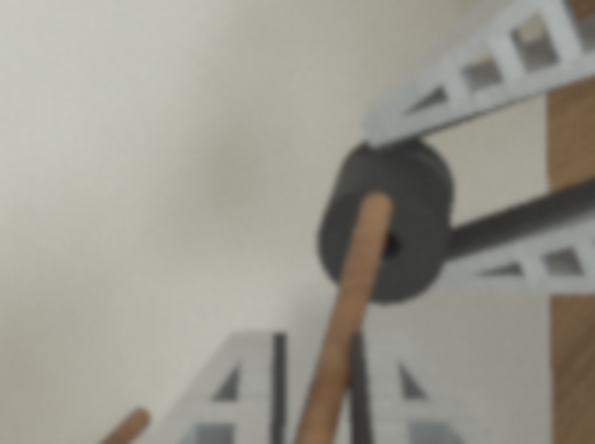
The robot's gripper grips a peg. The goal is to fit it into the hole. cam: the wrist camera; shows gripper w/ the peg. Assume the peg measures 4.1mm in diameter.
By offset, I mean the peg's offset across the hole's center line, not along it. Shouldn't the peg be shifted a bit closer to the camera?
No
